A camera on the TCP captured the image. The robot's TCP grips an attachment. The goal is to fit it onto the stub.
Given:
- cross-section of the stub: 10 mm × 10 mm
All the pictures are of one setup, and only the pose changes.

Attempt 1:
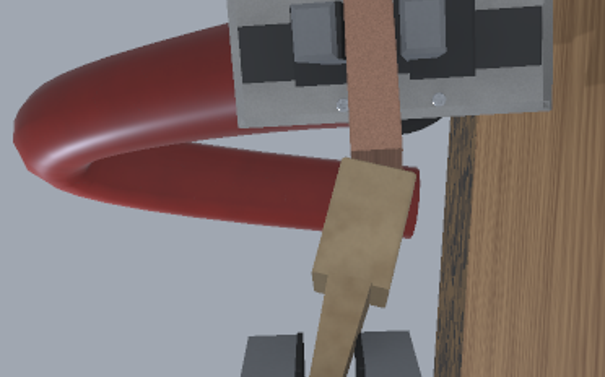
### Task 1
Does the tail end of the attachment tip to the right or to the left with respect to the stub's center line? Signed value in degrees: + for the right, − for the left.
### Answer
-16.2
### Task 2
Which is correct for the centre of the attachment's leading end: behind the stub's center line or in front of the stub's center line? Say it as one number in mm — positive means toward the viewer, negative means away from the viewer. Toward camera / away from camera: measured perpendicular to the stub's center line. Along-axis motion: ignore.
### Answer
0

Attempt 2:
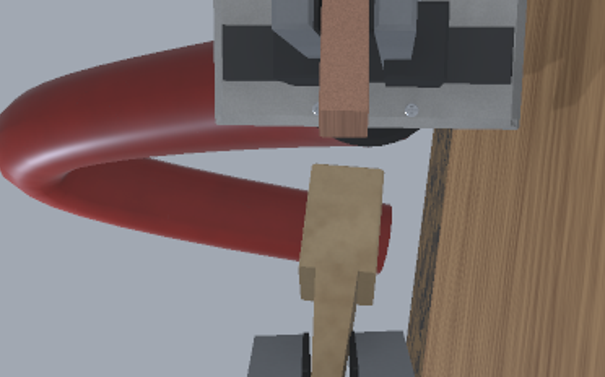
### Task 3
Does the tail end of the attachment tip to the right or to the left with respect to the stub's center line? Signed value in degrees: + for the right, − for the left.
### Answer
-4.3
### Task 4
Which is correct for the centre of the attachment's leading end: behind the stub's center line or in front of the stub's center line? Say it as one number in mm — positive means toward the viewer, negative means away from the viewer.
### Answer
-4

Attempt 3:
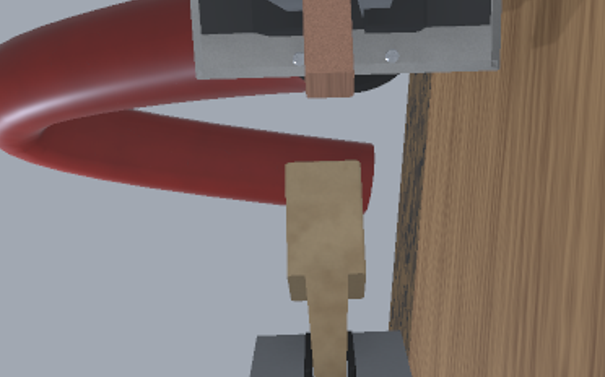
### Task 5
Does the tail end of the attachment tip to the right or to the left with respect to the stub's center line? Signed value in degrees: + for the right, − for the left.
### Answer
0.0
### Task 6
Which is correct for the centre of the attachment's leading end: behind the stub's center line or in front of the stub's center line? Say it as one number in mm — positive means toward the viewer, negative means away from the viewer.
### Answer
2

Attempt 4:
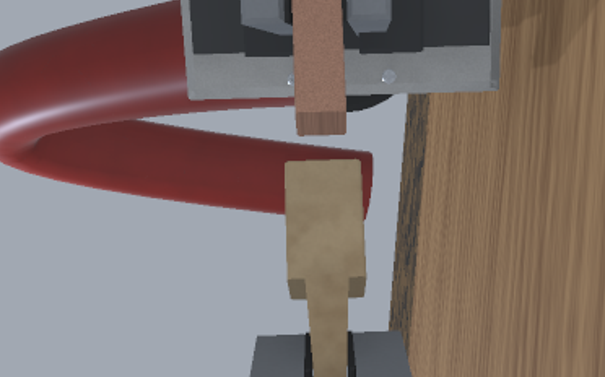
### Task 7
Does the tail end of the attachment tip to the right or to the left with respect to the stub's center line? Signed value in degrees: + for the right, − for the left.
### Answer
0.0
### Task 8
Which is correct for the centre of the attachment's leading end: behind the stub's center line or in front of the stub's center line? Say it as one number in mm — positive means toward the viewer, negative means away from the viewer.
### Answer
0

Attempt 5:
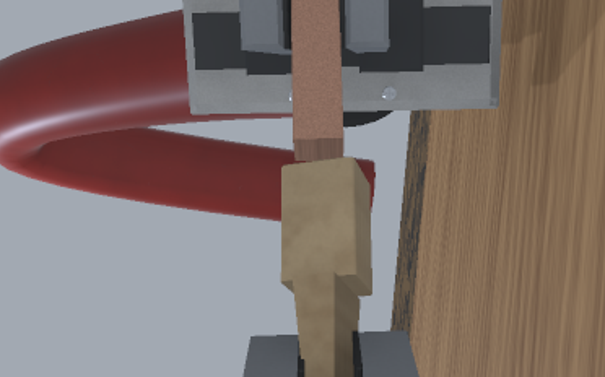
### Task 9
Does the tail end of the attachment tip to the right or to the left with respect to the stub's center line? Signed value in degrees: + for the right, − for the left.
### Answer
-0.8
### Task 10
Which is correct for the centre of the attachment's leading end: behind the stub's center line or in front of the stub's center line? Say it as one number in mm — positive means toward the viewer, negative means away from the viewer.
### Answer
3

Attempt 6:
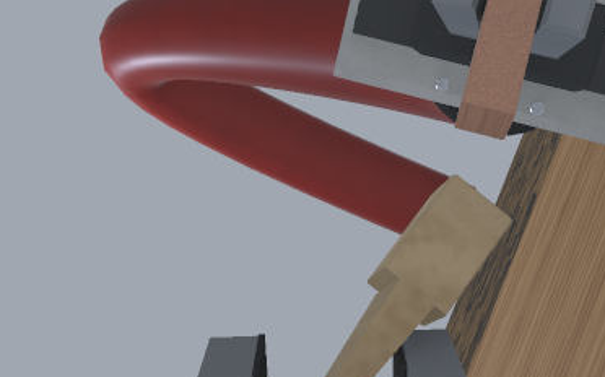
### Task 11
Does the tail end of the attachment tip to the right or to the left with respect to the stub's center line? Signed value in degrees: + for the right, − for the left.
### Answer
-20.1
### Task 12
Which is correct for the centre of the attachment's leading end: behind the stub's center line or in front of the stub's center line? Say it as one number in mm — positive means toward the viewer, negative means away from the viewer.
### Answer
-9

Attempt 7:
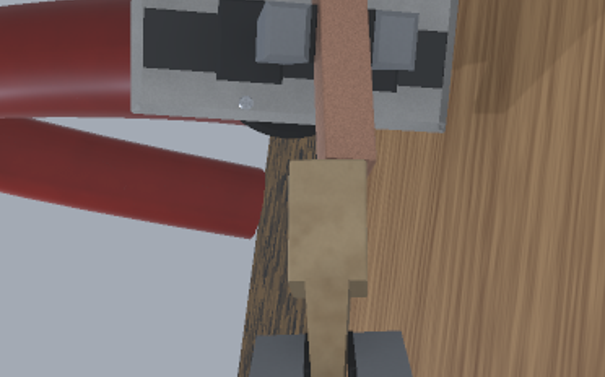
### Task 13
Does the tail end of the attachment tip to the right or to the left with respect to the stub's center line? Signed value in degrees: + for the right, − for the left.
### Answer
-2.2
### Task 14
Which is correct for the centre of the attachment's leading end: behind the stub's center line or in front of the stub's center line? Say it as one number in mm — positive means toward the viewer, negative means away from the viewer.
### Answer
2

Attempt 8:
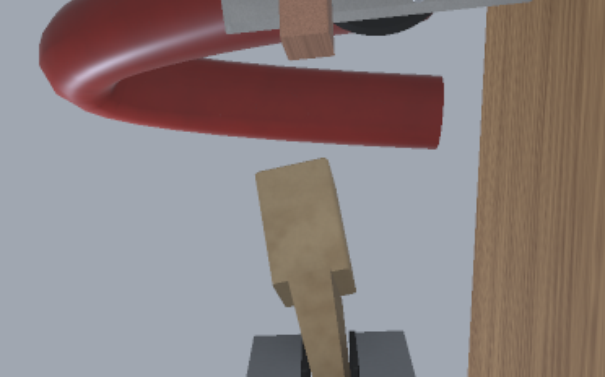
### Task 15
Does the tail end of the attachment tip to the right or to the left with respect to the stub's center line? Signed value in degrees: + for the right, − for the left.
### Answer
7.2
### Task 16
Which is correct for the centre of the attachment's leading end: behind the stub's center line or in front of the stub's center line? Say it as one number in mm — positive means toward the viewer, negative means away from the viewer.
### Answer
2
